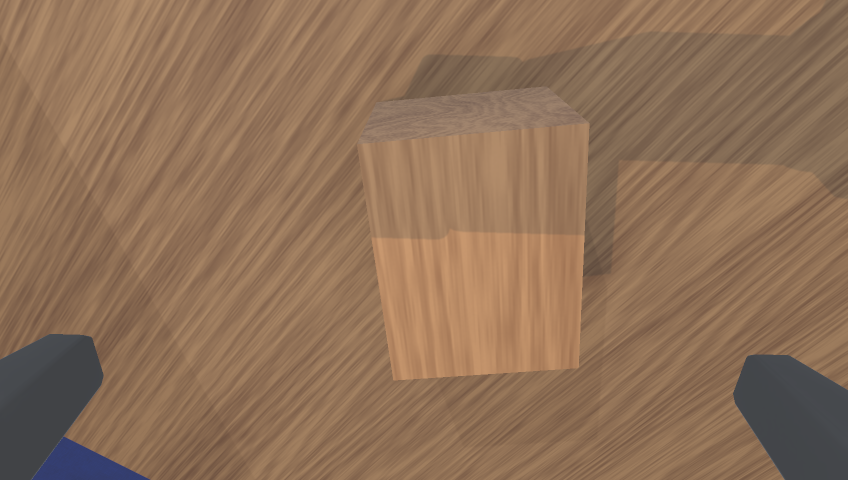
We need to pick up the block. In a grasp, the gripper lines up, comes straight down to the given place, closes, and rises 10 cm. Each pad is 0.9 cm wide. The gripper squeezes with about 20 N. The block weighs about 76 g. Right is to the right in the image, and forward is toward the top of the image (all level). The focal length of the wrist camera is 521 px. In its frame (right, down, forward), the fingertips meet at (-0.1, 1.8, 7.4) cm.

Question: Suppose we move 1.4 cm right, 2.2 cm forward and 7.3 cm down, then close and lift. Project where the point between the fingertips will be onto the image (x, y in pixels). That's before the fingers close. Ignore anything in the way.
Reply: (479, 104)

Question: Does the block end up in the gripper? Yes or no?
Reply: Yes
